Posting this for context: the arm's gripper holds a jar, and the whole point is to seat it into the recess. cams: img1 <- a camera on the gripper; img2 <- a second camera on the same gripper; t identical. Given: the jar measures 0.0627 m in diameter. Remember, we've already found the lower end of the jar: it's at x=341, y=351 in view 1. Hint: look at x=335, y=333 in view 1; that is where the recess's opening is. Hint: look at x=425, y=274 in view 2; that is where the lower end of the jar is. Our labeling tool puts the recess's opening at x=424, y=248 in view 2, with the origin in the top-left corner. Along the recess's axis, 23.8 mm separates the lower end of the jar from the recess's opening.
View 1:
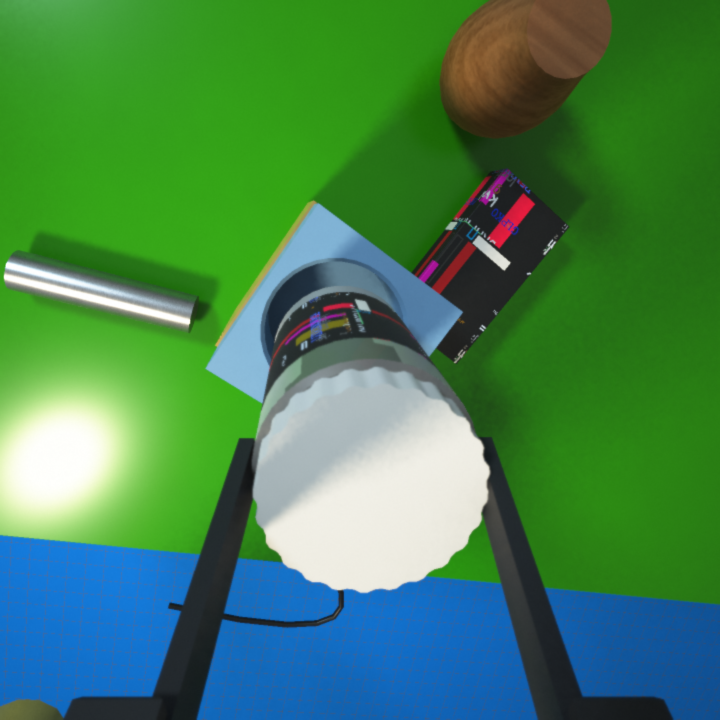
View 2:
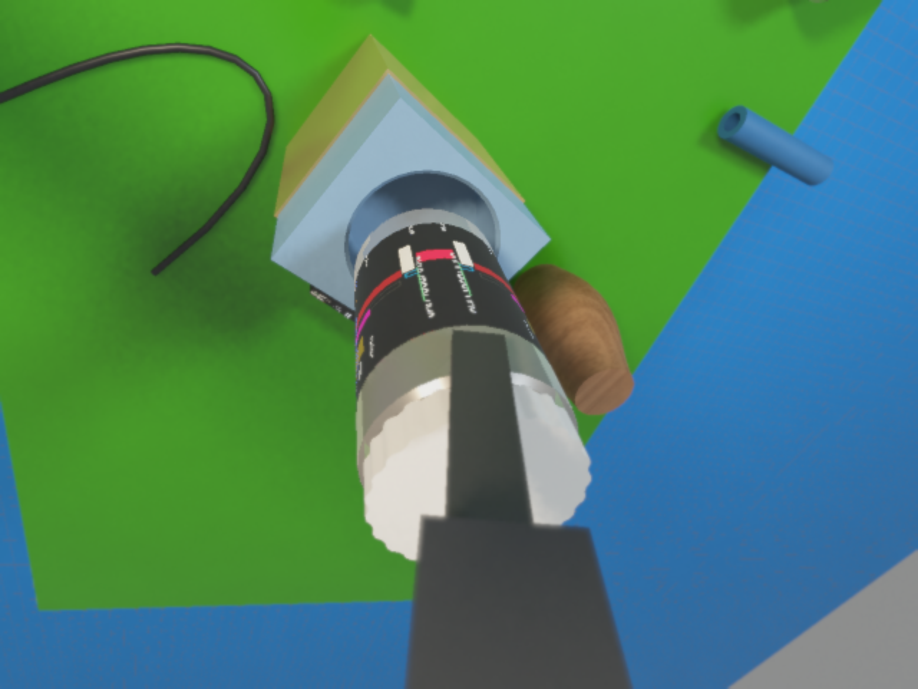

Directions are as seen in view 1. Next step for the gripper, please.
Tilt the jar's rear end 2° up in the image, pivoting on its leading end. Then slide it straight in.
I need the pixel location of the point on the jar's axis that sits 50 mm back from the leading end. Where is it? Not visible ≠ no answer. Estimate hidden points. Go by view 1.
x=350, y=389
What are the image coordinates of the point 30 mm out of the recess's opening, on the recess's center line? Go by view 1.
x=340, y=347
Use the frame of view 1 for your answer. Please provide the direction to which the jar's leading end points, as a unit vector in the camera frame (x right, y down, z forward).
[-0.10, -0.31, 0.95]
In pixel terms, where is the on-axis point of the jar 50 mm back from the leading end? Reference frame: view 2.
x=441, y=338
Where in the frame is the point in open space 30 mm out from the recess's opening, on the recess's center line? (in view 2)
x=435, y=280
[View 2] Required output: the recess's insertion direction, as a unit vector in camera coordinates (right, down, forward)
[-0.20, -0.60, 0.77]
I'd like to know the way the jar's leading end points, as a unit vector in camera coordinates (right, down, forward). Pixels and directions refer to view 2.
[-0.17, -0.58, 0.80]
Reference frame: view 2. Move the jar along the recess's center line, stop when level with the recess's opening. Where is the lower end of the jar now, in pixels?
x=418, y=250
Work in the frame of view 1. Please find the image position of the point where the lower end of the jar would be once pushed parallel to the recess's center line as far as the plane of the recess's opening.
x=337, y=339
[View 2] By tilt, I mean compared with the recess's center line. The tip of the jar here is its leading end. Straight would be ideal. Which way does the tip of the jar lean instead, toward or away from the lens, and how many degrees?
Away from the lens, 2°
